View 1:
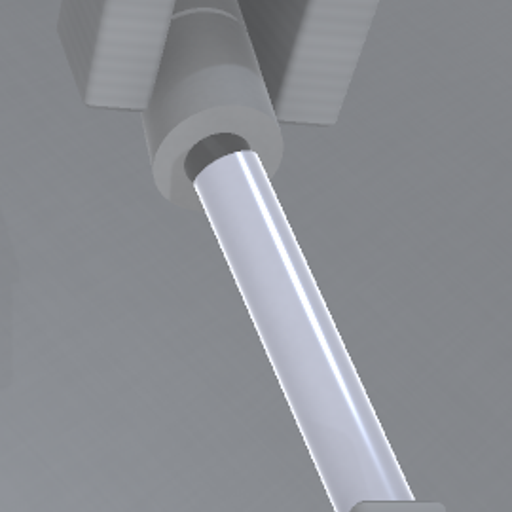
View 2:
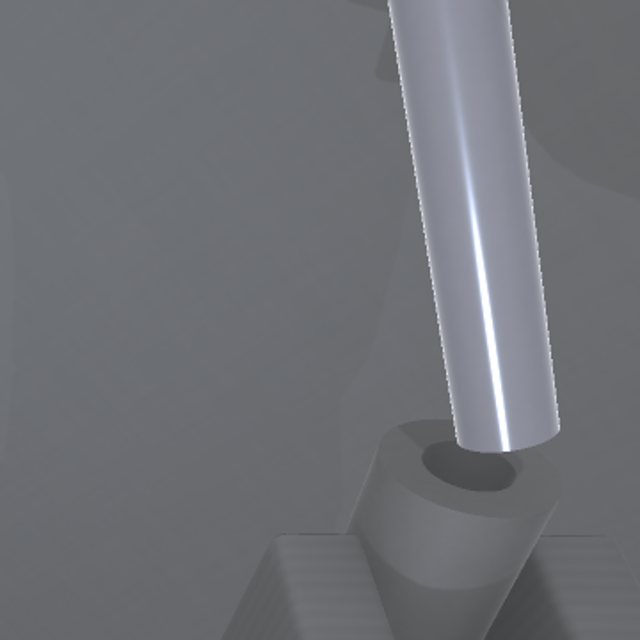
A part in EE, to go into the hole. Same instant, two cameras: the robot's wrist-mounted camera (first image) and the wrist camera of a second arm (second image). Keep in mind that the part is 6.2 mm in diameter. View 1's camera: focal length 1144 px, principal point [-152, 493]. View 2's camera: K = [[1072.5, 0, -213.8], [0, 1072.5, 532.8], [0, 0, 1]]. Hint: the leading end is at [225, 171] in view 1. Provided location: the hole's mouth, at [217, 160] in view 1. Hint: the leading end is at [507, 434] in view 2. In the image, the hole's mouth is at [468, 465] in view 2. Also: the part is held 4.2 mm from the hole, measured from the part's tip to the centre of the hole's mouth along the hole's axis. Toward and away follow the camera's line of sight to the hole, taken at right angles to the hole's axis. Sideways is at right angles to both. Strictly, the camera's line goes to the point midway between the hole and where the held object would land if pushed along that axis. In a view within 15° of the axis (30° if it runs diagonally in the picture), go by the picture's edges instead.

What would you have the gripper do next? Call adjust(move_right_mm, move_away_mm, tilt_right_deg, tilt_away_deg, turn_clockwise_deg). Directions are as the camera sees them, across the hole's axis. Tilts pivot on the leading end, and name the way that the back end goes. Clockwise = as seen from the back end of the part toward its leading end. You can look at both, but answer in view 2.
adjust(-1.4, 1.2, 26, -4, 0)
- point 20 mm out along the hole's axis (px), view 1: [254, 299]
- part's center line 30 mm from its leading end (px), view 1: [352, 456]
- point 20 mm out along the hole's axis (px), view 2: [584, 213]
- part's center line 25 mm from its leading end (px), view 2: [457, 79]
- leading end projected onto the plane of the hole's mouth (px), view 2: [485, 480]
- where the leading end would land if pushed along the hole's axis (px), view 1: [218, 144]

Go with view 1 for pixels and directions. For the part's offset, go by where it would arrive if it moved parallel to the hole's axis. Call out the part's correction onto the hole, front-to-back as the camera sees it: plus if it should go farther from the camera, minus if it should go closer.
+1.8 mm

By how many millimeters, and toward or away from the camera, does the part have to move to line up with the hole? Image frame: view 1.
1.8 mm away from the camera.
